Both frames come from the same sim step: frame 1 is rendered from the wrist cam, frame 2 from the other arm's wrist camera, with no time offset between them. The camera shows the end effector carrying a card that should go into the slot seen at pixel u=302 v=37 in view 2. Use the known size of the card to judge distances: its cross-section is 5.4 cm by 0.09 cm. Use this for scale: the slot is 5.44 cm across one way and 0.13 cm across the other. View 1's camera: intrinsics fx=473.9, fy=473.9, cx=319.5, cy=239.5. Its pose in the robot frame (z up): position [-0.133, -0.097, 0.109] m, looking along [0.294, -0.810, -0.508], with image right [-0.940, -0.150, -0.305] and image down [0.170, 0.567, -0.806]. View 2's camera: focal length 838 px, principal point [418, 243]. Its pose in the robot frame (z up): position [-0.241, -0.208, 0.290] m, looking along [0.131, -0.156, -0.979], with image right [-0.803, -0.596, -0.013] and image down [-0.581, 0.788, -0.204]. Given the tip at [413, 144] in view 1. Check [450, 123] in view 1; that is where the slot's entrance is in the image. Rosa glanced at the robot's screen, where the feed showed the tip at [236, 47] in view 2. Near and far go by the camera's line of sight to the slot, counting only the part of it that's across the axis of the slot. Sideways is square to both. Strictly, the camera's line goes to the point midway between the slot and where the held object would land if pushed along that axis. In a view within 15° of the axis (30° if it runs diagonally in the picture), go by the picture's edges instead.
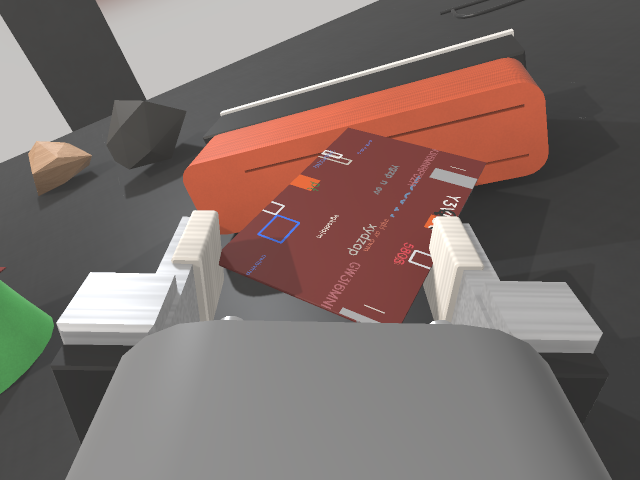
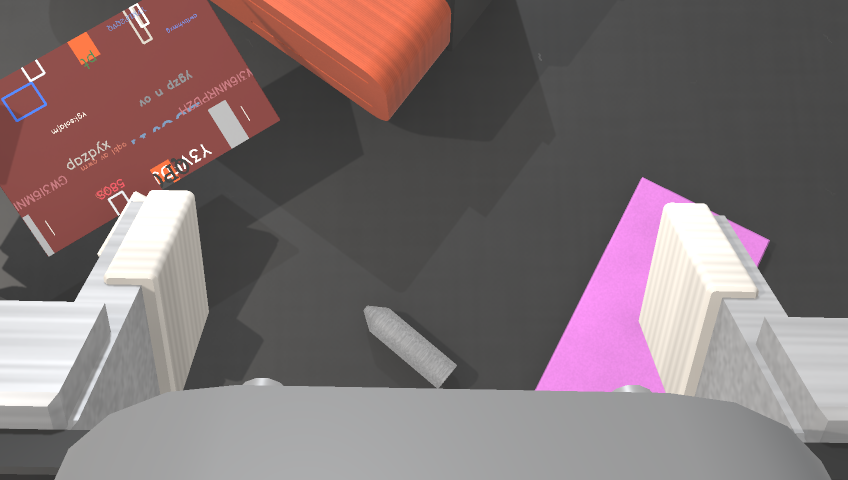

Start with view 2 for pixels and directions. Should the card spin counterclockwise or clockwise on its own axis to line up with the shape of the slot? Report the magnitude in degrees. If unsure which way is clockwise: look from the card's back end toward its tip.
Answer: counterclockwise, 20°
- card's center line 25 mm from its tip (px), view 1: [387, 177]
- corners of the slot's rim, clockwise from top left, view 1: [385, 137], [521, 104], [521, 107], [385, 139]
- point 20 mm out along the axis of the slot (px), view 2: [264, 83]
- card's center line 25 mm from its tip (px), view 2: [169, 86]
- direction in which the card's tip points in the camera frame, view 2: [0.84, -0.52, 0.11]
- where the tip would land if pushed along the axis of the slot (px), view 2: [267, 11]
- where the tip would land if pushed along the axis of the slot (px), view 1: [413, 128]
